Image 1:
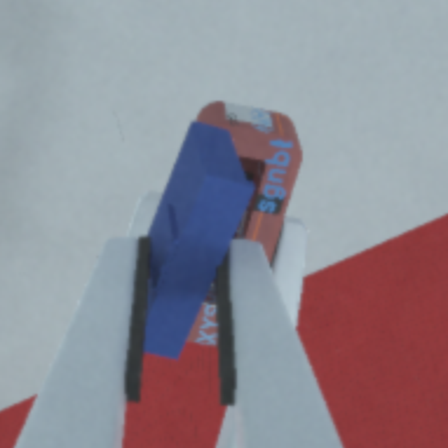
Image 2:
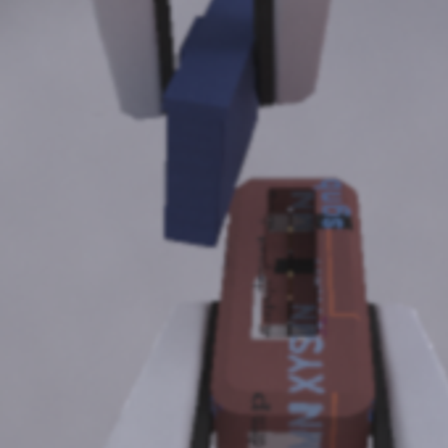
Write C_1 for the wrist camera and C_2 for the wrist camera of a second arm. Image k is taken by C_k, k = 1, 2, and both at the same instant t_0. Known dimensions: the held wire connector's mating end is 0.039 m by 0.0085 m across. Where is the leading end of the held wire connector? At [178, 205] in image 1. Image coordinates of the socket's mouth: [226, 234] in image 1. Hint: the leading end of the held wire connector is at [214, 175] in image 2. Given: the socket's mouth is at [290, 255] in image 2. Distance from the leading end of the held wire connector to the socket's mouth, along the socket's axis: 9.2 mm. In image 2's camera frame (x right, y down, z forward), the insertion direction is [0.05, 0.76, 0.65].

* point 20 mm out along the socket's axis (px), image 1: [230, 282]
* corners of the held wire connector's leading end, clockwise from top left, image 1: [191, 118], [230, 130], [167, 282], [131, 273]
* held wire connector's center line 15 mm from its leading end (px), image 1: [185, 243]
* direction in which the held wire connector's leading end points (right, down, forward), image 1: [-0.04, -0.51, 0.86]
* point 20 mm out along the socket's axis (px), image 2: [291, 152]
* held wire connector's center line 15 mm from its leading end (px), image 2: [219, 97]
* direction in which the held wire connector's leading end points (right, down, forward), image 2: [-0.06, 0.74, 0.67]
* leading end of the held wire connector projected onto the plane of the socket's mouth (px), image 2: [216, 219]
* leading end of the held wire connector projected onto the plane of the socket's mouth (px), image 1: [179, 185]

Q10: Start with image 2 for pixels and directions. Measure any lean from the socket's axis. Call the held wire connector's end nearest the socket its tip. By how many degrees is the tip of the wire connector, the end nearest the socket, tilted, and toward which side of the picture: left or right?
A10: 6° to the left

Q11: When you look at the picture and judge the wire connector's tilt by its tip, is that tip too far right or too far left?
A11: The tip is too far left.

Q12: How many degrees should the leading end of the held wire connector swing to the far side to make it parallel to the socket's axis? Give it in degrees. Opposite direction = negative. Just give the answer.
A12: -1

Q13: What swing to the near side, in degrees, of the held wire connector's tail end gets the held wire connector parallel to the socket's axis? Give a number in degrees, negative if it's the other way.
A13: -1

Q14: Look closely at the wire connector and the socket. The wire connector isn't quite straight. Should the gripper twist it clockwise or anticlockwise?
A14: anticlockwise

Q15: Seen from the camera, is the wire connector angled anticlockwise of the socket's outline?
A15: No

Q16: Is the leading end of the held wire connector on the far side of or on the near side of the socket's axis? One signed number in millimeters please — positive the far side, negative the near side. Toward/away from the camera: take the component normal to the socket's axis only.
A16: 10.5

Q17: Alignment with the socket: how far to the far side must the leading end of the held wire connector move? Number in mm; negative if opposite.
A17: -10.5

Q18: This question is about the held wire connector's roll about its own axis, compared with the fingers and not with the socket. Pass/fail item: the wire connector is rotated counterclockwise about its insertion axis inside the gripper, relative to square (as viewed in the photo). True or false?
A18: False

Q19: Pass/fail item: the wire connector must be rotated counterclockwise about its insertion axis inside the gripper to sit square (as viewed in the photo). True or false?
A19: True

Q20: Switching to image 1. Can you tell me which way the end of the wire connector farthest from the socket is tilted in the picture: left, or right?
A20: Right

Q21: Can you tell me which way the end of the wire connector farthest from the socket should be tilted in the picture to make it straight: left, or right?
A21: Left

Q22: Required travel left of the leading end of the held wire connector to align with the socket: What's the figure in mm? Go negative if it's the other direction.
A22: -10.1

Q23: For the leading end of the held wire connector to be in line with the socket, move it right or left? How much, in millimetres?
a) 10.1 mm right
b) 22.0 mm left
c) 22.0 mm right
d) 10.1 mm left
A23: a

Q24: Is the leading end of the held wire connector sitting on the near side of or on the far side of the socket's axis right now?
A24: near side

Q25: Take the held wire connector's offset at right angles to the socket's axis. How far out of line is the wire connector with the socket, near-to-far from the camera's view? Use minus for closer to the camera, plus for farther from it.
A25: -12.9 mm
